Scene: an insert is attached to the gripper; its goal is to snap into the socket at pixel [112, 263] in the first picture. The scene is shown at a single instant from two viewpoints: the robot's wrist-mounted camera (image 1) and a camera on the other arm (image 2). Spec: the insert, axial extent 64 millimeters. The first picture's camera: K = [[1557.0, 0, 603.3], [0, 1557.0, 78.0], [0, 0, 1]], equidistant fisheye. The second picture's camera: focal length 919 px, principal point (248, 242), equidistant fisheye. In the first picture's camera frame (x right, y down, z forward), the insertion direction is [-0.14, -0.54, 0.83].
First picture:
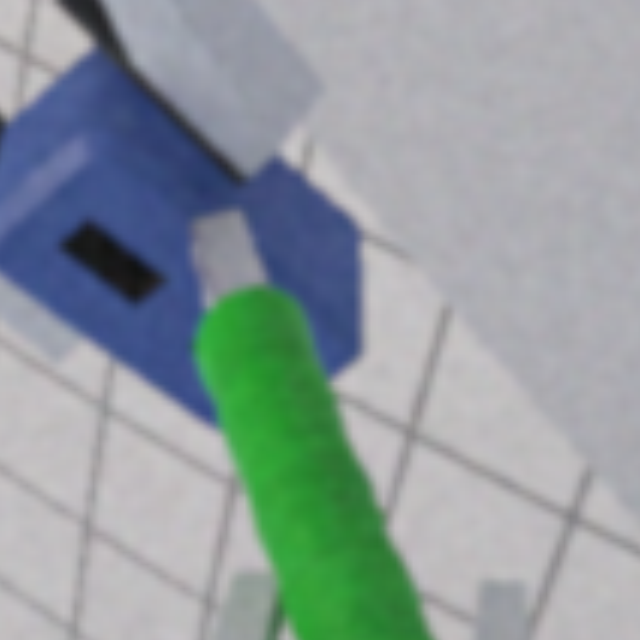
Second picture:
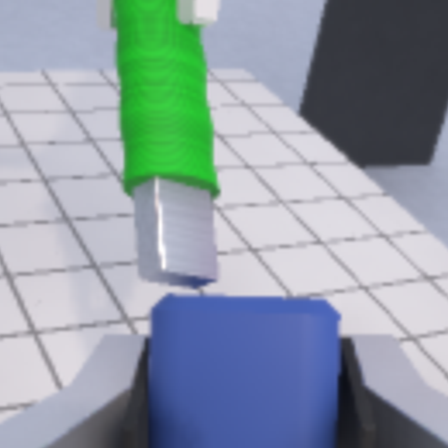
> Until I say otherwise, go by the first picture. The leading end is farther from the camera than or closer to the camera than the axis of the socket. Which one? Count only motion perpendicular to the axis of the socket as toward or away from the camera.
Closer
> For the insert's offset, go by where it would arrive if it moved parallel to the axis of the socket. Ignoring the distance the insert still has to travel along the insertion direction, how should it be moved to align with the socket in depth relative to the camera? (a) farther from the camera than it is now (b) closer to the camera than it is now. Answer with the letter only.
a
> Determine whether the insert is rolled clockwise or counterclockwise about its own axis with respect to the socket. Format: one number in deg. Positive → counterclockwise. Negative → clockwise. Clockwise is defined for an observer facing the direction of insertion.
-38
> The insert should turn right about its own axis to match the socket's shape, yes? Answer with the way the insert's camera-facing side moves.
No
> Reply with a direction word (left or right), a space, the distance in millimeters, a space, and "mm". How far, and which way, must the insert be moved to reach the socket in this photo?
left 11.6 mm
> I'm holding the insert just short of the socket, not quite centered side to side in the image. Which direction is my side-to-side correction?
Leftward.
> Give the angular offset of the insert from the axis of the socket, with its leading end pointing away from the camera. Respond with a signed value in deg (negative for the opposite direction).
-1
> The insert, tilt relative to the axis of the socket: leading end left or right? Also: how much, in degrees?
Left, 17°
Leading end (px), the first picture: (220, 253)
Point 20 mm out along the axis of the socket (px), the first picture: (92, 389)
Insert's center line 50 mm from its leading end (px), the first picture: (361, 629)
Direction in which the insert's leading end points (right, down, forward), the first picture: [-0.40, -0.57, 0.71]
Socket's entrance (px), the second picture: (250, 296)
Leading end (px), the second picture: (179, 280)
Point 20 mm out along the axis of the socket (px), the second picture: (254, 155)
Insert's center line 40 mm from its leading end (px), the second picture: (160, 47)
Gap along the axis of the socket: 2.0 mm
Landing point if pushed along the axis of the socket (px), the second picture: (179, 294)
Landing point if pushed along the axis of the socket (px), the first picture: (221, 242)
